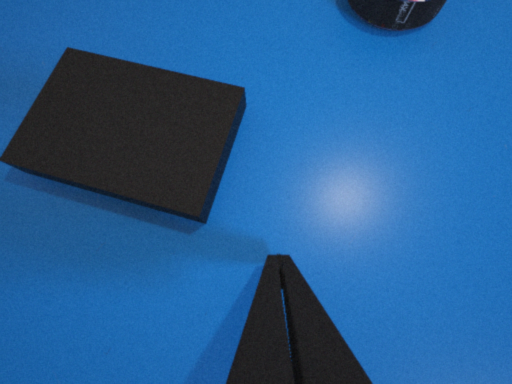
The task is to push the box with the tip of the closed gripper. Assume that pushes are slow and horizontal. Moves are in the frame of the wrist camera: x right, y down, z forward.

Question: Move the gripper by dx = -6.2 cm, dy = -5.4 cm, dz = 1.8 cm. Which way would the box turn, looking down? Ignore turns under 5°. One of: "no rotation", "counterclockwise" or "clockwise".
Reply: no rotation
